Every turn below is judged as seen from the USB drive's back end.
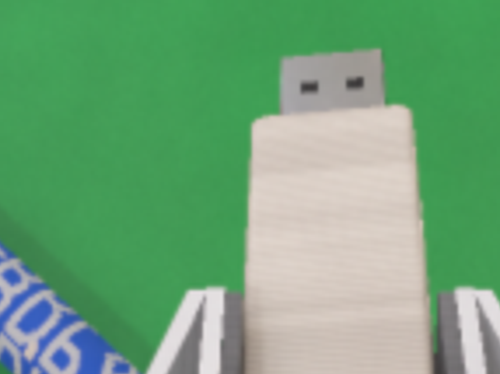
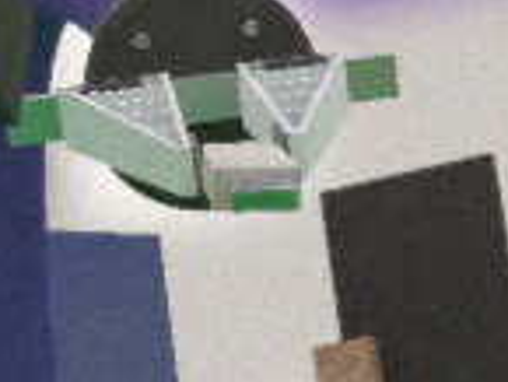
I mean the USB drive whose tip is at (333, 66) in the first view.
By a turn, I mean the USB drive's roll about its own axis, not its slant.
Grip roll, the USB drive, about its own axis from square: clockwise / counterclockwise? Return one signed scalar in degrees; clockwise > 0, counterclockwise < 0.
-7
